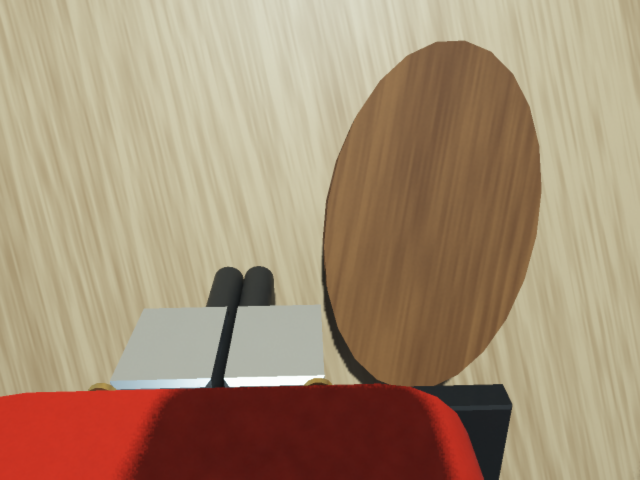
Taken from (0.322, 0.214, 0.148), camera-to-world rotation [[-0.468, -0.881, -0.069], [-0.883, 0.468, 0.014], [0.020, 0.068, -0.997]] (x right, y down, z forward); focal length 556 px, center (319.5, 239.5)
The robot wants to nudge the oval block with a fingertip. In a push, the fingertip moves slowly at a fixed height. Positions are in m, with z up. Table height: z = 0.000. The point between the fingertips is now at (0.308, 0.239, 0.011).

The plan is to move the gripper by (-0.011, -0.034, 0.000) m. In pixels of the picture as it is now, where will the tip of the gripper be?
(388, 272)

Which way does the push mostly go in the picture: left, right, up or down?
right

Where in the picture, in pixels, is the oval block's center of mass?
(425, 217)

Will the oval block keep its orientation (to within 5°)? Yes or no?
No

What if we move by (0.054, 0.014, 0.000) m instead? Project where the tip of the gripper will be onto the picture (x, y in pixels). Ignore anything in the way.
(88, 131)
